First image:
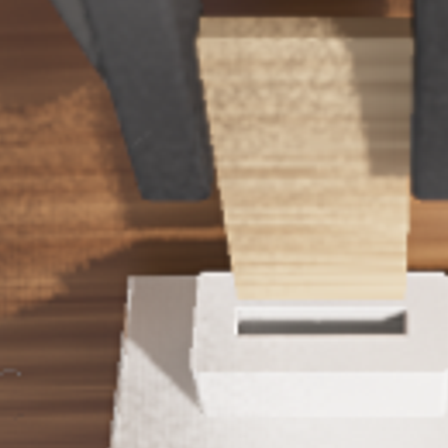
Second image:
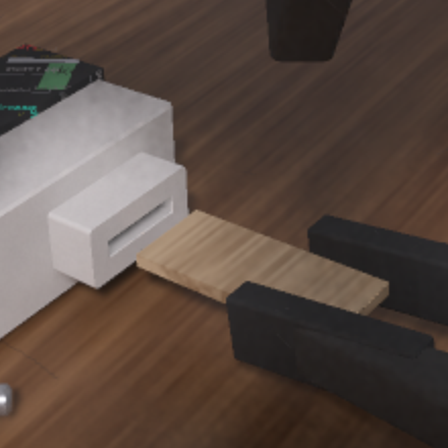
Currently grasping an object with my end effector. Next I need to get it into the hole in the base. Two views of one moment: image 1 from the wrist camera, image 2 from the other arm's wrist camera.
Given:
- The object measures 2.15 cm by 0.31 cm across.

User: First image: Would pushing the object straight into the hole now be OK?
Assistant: Yes. It's lined up and straight, so slide it straight in.
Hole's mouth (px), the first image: [321, 320]
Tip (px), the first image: [321, 291]
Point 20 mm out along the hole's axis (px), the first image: [316, 235]
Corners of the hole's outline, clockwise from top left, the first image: [238, 308], [405, 308], [405, 333], [236, 333]
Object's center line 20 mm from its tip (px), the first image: [315, 199]
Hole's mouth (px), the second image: [141, 226]
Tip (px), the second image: [166, 237]
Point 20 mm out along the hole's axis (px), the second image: [213, 254]
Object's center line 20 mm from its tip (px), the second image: [240, 266]
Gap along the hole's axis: 7.4 mm
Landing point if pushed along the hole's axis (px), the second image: [140, 226]
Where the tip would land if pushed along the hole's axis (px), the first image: [323, 320]
